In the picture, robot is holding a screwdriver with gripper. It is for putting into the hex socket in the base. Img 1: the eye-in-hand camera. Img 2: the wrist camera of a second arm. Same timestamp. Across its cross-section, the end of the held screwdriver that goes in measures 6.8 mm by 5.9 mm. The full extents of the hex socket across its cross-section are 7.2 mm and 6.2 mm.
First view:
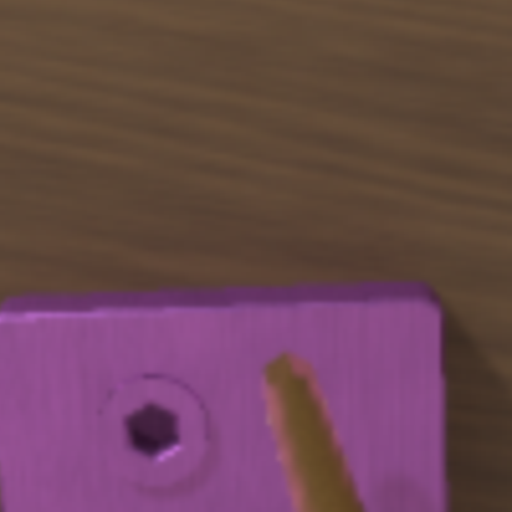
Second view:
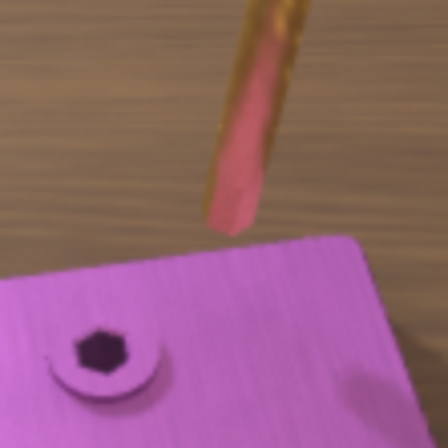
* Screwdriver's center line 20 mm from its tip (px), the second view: x=251, y=112
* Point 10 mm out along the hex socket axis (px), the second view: x=101, y=300
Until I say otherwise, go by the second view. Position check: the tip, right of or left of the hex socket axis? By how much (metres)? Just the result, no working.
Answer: 0.015 m right
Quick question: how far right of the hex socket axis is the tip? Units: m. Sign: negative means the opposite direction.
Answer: 0.015
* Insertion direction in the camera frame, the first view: [0.02, -0.39, 0.92]
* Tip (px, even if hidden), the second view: x=226, y=216
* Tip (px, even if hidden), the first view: x=287, y=377
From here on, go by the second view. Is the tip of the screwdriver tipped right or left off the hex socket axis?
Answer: Left
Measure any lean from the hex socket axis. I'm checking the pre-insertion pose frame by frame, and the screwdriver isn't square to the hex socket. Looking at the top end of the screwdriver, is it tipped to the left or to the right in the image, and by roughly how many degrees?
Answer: To the right, about 7°
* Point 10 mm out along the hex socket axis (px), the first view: x=146, y=454
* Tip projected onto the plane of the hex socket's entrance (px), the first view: x=288, y=354
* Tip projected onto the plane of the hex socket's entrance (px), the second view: x=223, y=274
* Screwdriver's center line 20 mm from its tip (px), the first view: x=304, y=433
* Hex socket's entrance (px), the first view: x=152, y=432
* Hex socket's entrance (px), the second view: x=103, y=349
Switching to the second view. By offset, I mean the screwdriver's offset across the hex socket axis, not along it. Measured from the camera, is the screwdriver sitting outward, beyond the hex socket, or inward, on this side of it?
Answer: Outward
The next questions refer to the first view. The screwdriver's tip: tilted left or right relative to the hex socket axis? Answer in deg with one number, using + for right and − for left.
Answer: -6
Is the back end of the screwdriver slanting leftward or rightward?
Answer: It slants rightward.
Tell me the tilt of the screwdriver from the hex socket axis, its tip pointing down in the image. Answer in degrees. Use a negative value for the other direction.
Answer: -4
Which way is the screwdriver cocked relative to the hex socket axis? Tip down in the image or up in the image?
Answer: Up
